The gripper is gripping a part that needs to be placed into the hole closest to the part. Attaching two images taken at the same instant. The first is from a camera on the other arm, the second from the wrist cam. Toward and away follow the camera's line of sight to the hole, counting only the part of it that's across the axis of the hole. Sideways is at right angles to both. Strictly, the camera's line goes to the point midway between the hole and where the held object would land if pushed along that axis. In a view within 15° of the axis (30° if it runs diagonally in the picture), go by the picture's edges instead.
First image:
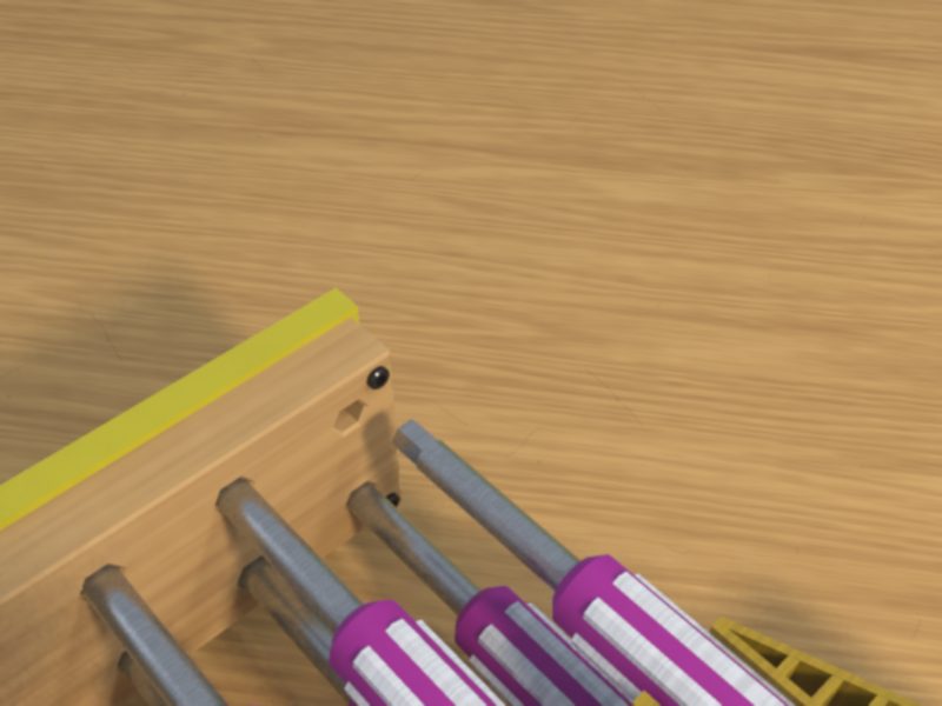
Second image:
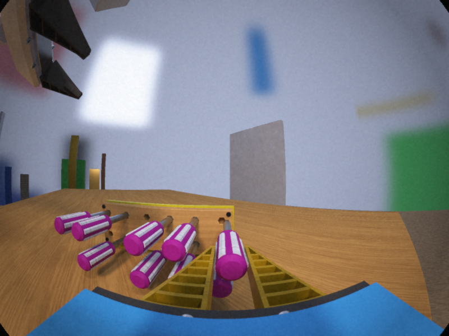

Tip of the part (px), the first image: [404, 432]
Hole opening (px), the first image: [350, 418]
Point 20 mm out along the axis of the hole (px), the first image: [399, 463]
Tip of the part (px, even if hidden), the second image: [226, 222]
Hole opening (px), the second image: [221, 221]
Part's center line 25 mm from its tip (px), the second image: [227, 228]
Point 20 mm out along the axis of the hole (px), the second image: [221, 225]
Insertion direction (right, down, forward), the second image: [0.00, 0.06, 1.00]
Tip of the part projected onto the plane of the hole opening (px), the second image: [226, 220]
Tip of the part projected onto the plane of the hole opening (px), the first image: [369, 401]
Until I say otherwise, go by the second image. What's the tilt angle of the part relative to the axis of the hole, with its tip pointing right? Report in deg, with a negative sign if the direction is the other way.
-1
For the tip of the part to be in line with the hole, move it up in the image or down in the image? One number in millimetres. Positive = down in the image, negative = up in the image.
1.6
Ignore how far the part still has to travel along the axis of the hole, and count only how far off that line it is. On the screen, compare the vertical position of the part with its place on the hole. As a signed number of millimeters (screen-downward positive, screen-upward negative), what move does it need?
+1.6 mm
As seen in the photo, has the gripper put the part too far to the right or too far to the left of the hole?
It has put it too far to the right.
